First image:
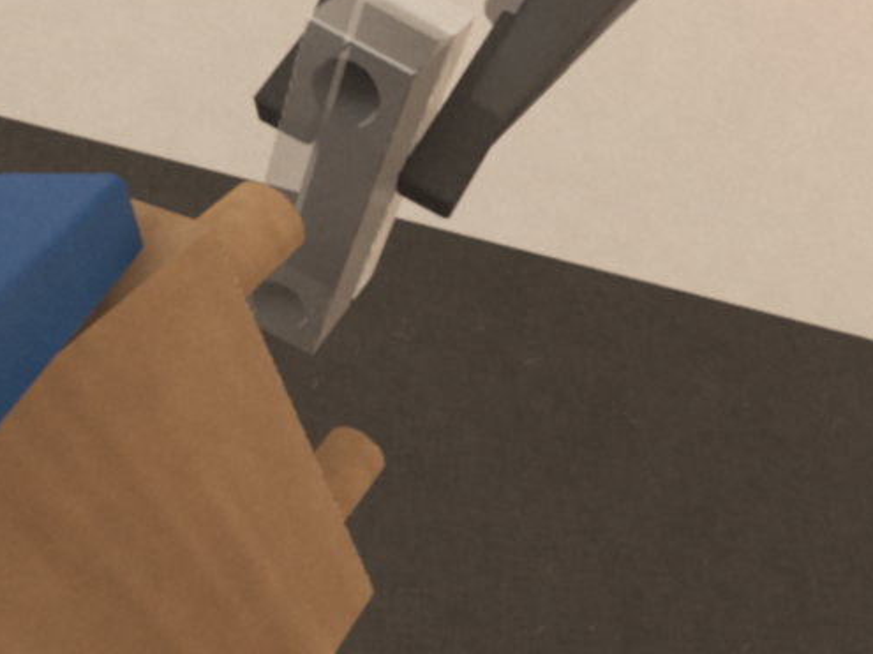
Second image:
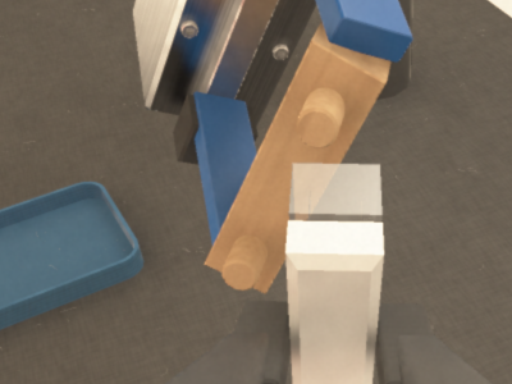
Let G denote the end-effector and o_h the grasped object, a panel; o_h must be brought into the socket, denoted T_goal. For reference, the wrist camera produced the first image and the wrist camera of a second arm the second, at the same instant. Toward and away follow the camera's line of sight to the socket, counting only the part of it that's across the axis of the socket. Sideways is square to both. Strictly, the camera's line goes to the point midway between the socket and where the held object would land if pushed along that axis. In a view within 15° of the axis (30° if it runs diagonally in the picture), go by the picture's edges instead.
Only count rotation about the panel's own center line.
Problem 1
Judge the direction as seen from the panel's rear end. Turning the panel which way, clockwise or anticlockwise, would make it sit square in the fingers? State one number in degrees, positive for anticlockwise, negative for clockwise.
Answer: 1
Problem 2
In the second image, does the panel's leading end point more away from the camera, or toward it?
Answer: Toward
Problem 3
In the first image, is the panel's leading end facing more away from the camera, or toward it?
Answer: Away
